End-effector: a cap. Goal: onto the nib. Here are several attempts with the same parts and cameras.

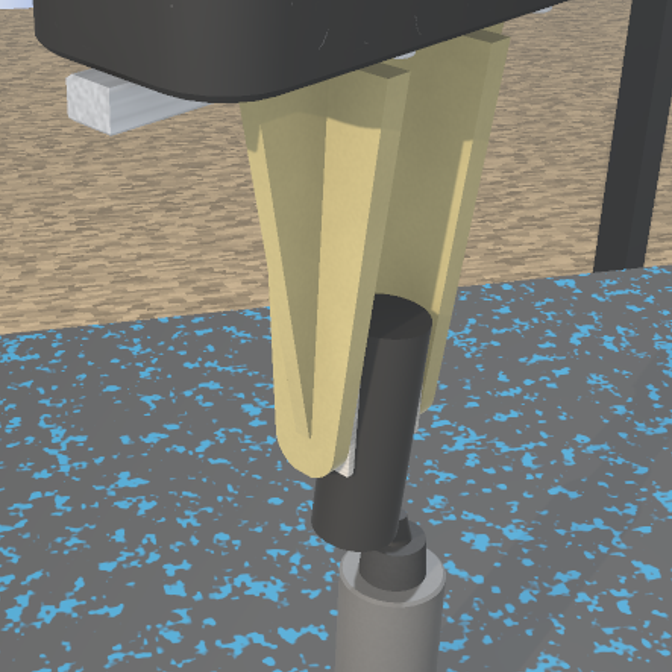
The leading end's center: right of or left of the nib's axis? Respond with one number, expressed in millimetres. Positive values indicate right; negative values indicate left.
-8
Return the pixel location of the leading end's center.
[353, 524]
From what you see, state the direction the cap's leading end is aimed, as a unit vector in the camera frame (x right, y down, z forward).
[-0.08, 0.88, 0.47]

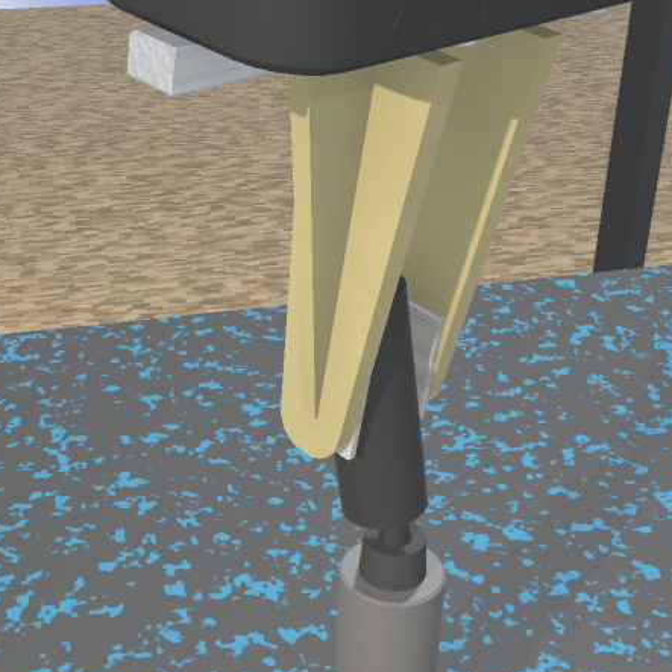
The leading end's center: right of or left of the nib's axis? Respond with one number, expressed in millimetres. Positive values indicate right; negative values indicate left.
-2
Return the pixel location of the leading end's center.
[384, 504]
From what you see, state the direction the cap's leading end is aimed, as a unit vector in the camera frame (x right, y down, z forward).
[0.14, 0.90, 0.41]

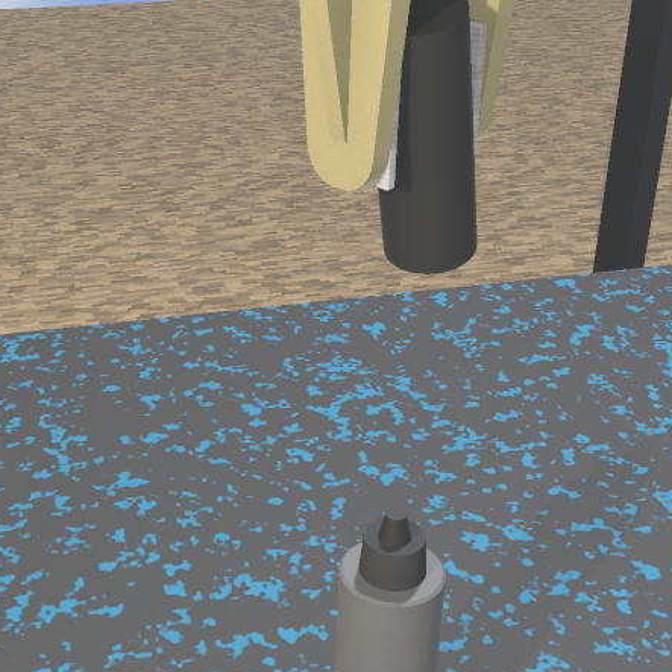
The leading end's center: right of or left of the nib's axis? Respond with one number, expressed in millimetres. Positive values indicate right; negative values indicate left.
3
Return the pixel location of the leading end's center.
[430, 246]
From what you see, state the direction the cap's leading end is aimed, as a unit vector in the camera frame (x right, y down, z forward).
[0.13, 0.77, 0.62]

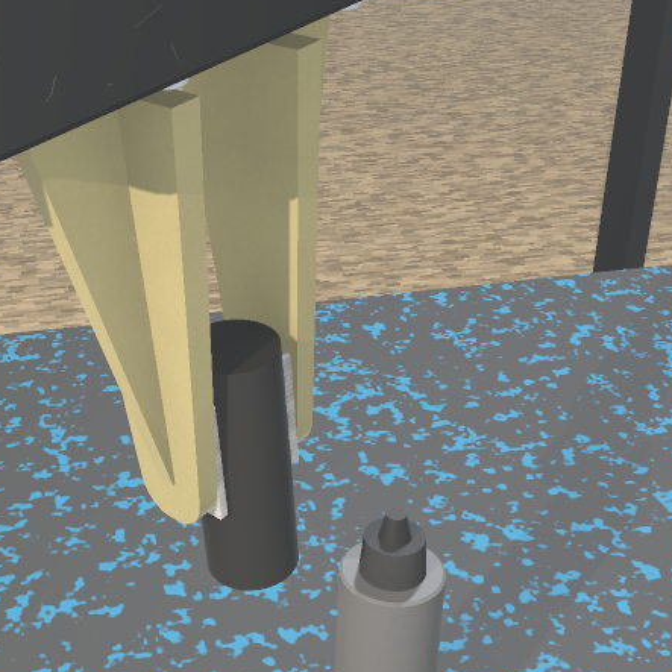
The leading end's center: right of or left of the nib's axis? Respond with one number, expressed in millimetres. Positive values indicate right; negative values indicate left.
-26
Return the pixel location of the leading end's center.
[253, 559]
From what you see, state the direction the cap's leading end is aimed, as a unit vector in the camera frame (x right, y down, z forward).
[0.08, 0.86, 0.51]

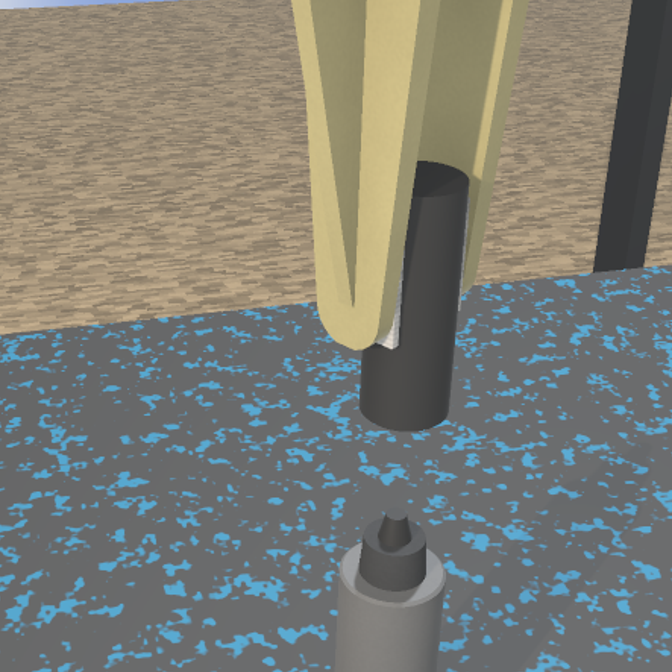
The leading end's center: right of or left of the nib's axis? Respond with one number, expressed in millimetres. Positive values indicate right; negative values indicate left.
0
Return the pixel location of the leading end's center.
[403, 408]
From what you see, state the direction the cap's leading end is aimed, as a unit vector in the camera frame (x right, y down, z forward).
[-0.01, 0.89, 0.46]

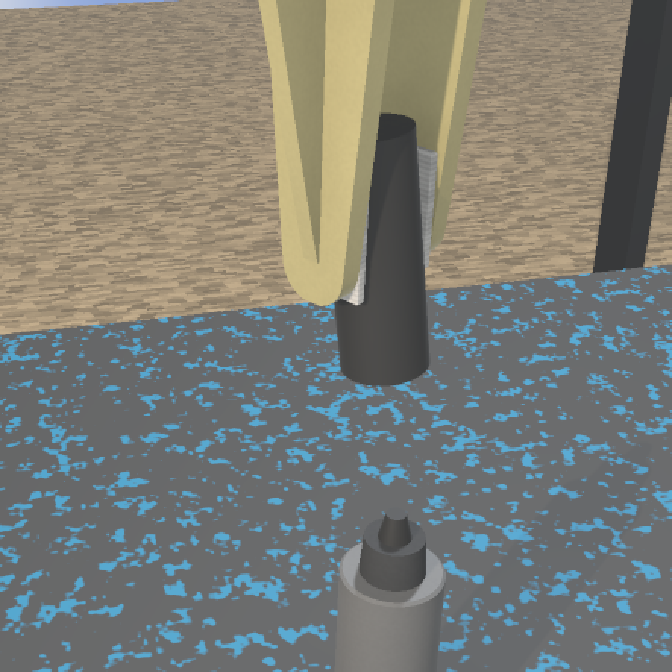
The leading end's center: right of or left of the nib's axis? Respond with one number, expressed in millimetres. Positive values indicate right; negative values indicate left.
-4
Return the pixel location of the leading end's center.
[385, 364]
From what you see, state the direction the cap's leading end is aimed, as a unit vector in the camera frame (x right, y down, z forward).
[0.11, 0.90, 0.42]

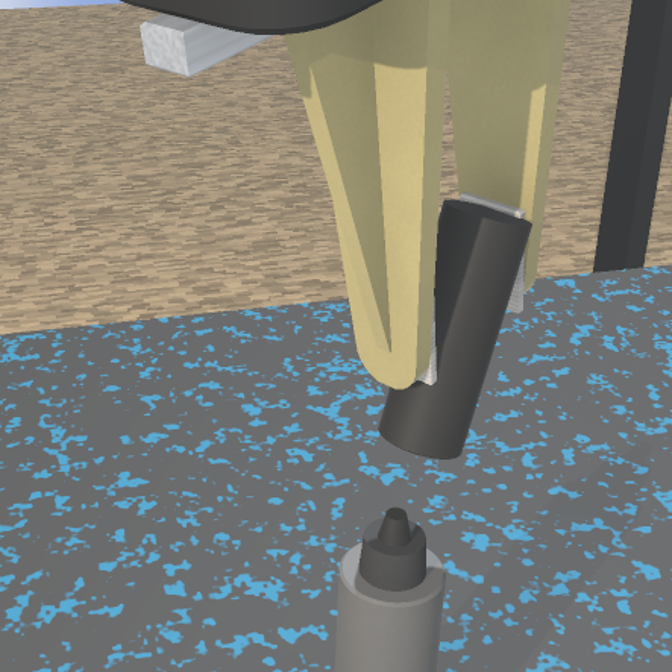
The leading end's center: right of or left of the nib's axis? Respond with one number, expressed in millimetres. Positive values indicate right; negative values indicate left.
3
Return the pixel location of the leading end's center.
[419, 441]
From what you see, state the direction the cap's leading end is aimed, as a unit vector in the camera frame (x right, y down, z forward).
[-0.24, 0.94, 0.25]
